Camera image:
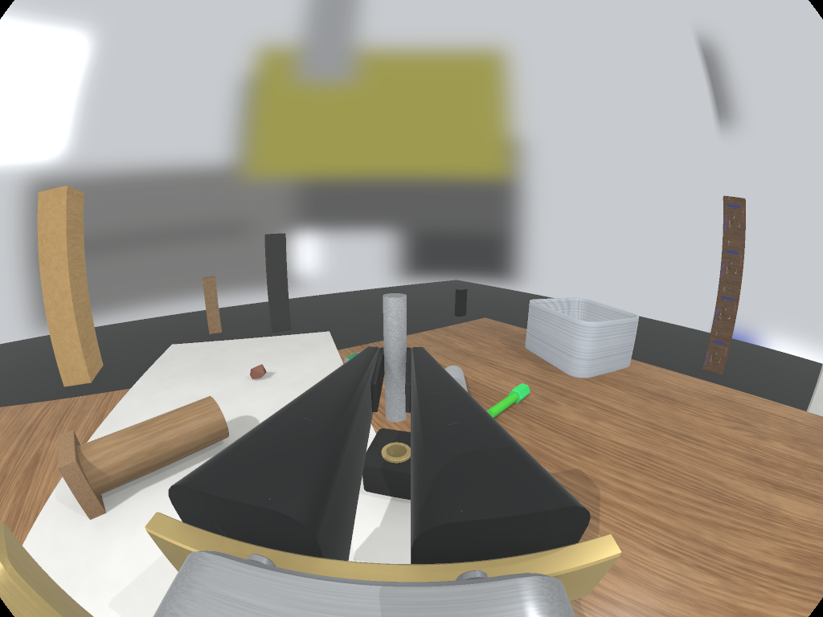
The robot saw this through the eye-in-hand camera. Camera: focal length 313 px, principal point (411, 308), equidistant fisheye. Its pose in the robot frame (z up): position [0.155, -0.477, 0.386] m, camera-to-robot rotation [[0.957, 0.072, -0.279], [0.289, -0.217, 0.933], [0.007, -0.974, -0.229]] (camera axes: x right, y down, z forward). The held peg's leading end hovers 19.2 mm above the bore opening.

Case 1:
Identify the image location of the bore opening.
(396, 450)
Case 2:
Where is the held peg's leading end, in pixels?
(396, 416)
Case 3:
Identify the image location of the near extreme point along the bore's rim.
(396, 457)
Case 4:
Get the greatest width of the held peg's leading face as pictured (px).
21 px
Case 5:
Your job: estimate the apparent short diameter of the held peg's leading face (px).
11 px
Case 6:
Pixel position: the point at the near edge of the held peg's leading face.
(396, 422)
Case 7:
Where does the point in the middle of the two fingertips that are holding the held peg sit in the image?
(395, 359)
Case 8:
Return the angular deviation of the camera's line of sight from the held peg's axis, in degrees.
57°
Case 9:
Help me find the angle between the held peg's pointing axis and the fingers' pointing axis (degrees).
90°
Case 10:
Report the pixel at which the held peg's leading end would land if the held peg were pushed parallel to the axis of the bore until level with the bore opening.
(396, 444)
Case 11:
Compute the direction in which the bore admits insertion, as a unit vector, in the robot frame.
[0.00, 0.00, -1.00]
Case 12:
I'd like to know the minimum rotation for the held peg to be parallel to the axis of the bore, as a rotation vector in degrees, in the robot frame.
[0, 0, 0]
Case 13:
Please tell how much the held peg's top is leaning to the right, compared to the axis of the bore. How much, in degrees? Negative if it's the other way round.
0
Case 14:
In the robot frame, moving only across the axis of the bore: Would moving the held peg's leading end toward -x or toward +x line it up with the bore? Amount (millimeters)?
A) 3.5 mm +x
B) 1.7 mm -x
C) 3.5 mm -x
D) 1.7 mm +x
D
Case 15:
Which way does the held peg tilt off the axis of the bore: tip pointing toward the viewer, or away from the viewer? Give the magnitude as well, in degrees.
0°
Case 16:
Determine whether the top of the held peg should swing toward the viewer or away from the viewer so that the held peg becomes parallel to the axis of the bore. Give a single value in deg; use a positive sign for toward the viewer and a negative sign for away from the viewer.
0
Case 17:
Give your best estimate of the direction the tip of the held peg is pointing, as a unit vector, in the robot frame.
[0.00, 0.00, -1.00]
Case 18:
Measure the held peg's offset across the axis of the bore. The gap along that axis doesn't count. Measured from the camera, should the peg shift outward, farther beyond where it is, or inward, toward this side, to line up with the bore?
Inward
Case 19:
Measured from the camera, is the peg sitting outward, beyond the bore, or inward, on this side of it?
Outward
